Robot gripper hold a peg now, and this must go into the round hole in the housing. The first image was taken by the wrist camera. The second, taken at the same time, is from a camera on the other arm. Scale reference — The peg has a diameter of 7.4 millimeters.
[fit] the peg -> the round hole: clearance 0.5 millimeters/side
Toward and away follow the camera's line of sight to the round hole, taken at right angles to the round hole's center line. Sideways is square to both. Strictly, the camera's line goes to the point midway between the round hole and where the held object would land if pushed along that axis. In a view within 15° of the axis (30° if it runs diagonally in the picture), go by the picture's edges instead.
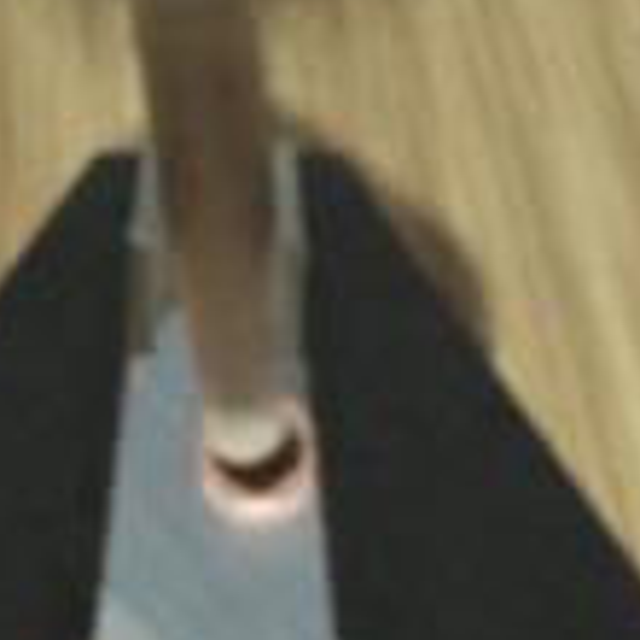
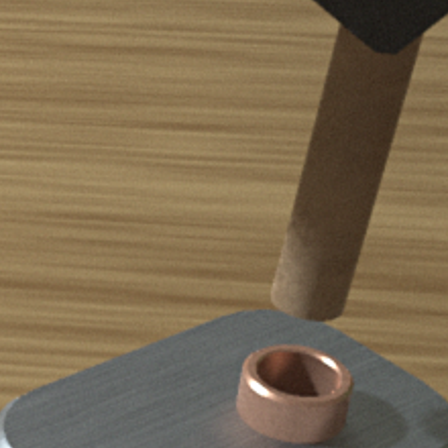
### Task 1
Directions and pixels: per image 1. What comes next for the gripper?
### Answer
Swing the peg's top 3° toward the viewer, pivoting on its bottom. Shift the peg 1 mm to the right. Then push it straight in.
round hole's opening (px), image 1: (257, 444)
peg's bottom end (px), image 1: (243, 419)
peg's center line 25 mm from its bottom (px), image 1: (226, 285)
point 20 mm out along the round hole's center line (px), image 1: (255, 362)
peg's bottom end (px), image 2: (306, 302)
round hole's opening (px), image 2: (298, 372)
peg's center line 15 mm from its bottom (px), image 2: (342, 172)
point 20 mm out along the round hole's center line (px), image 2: (332, 206)
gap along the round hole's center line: 8 mm
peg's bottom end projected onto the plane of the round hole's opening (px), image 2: (294, 365)
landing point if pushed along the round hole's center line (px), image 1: (245, 450)
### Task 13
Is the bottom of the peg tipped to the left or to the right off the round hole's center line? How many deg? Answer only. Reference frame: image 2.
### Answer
3° left
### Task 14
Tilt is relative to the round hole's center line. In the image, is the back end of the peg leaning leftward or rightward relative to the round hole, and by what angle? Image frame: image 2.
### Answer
Rightward, 3°
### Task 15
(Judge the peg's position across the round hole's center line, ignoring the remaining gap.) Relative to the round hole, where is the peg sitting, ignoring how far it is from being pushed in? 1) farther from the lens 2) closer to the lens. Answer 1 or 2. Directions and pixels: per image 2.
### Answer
1
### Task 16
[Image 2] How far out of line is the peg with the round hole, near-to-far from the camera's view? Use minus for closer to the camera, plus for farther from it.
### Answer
+1 mm
